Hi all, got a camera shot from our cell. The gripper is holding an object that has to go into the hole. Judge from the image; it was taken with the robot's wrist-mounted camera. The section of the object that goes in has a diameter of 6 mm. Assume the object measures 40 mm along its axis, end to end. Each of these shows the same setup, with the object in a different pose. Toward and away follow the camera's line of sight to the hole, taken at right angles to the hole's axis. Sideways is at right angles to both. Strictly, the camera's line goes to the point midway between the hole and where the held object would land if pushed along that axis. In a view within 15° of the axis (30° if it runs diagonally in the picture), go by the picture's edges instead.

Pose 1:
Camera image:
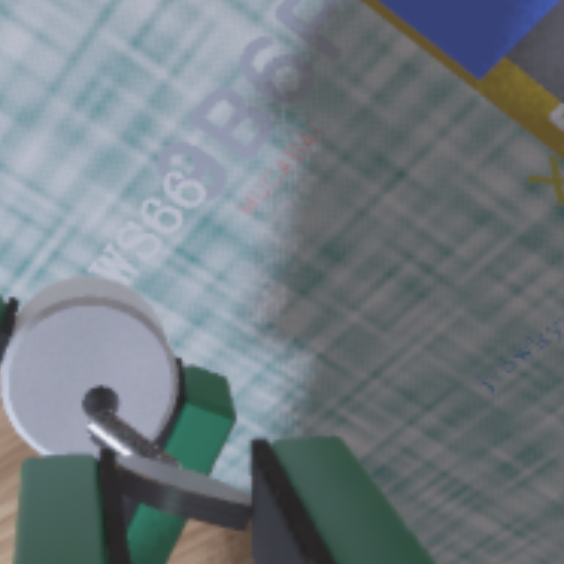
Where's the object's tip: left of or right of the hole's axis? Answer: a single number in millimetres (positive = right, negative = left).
-0.1
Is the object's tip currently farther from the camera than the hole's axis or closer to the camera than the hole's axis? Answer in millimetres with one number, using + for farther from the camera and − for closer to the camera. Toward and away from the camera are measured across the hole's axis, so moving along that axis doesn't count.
0.2
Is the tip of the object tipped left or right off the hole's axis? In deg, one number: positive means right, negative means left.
-17
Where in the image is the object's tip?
(103, 427)
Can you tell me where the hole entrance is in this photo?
(101, 403)
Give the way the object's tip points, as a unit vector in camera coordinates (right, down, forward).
[-0.35, -0.26, 0.90]

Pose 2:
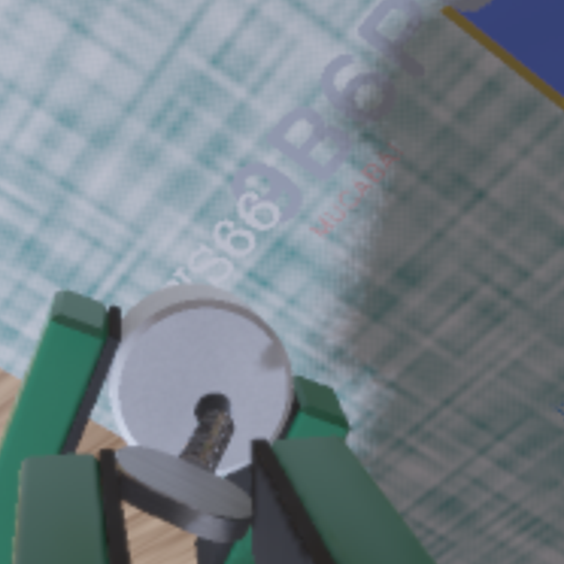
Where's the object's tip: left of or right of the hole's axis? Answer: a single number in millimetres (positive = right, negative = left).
-0.7
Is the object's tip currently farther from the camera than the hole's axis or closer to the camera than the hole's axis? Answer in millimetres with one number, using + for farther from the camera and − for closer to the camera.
1.3
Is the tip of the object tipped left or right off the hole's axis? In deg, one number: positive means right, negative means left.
15
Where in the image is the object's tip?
(217, 426)
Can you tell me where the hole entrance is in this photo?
(213, 411)
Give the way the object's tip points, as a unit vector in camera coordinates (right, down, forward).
[0.23, -0.27, 0.93]

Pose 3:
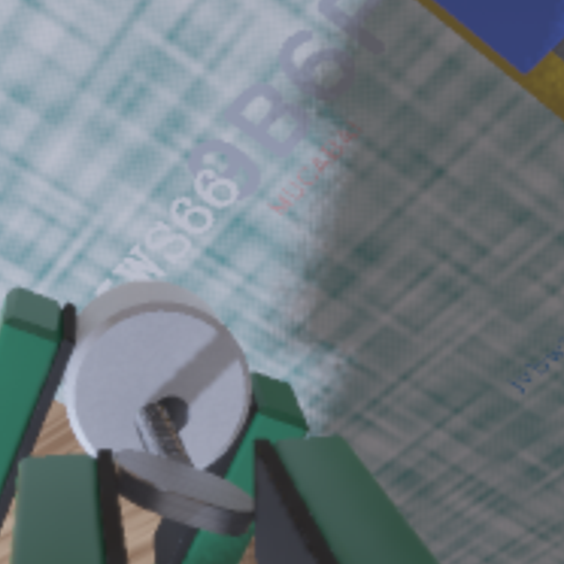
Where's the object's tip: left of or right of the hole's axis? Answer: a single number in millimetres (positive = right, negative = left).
-3.2
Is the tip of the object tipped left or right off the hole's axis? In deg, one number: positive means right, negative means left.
-1
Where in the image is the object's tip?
(151, 419)
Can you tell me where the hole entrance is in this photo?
(171, 414)
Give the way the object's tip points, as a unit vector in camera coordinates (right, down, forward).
[-0.10, -0.30, 0.95]

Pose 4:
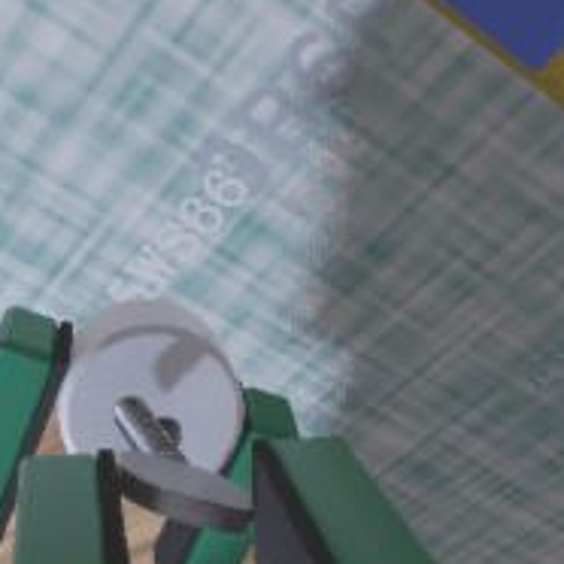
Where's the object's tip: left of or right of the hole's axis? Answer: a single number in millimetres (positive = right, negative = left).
-4.6
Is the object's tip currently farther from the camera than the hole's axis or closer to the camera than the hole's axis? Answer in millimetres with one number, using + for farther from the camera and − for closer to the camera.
-6.0
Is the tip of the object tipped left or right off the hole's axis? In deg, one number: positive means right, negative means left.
-9
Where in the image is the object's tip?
(129, 412)
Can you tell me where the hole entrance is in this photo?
(163, 435)
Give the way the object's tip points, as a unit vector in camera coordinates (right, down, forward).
[-0.22, -0.34, 0.92]
